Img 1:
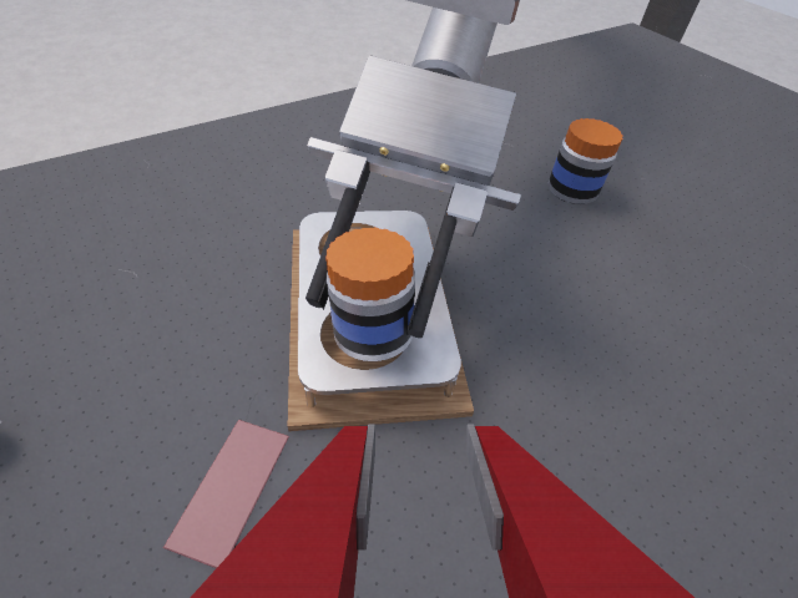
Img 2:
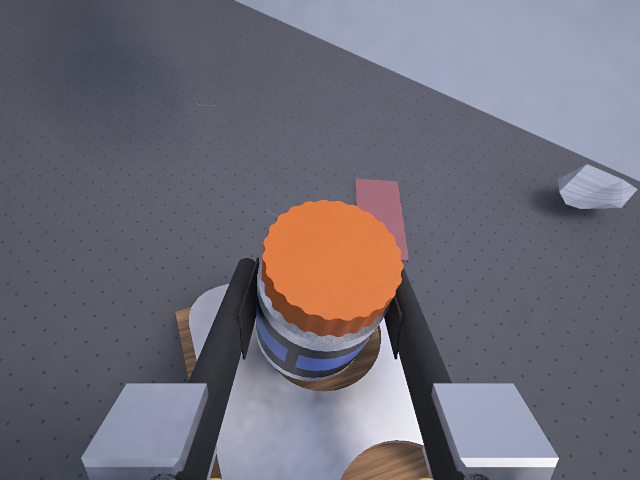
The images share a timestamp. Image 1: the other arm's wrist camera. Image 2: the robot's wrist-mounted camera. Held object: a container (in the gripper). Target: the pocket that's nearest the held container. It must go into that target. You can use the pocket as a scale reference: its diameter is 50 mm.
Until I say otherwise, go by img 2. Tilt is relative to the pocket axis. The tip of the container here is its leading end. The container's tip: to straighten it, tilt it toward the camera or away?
Toward, by 3°.
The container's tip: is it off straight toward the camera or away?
Away, by 3°.
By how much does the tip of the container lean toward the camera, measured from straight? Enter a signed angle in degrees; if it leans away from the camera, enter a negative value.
-3°
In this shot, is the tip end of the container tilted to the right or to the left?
It's tilted to the left.
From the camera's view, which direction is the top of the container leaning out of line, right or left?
Right
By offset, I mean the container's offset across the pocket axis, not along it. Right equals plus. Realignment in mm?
5.5 mm
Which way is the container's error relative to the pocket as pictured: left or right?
Left
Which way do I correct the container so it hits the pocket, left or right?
right
